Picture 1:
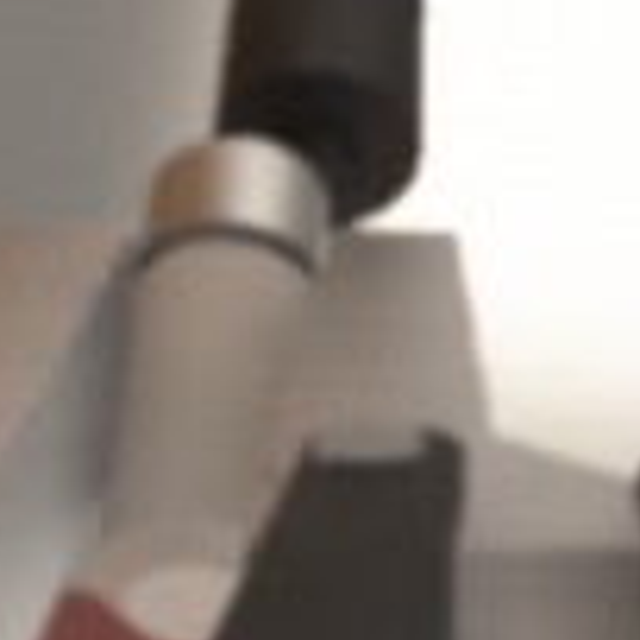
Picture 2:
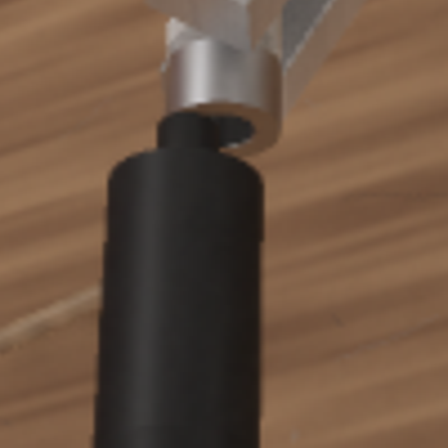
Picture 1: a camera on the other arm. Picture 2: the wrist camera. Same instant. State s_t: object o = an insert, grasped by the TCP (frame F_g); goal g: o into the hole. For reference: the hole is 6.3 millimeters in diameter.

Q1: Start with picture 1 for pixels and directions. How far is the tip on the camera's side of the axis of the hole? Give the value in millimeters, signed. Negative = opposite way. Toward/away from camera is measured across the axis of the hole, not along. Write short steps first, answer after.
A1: Picture 1: tip at (313, 216), hole at (237, 205)
Picture 2: tip at (188, 126), hole at (222, 131)
Let g be the gap along the axis, d the offset away from picture 1's camera, and s the offset to the right in picture 1
s ≈ 4.9 mm
In picture 1 it looks -0.1 mm out along the axis: 0.7 g - 0.71 d + 0.02 s = -0.1
In picture 2 it looks -0.4 mm out along the axis: 0.87 g + 0.1 d - 0.48 s = -0.4
Solving: g = 2.0 mm, d = 2.2 mm
Answer: -2.2
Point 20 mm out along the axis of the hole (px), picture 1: (259, 6)
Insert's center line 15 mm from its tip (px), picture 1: (324, 65)
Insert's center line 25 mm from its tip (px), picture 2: (178, 374)
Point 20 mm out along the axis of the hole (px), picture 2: (216, 321)
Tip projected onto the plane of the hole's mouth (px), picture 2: (189, 107)
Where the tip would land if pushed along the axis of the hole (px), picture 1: (311, 238)
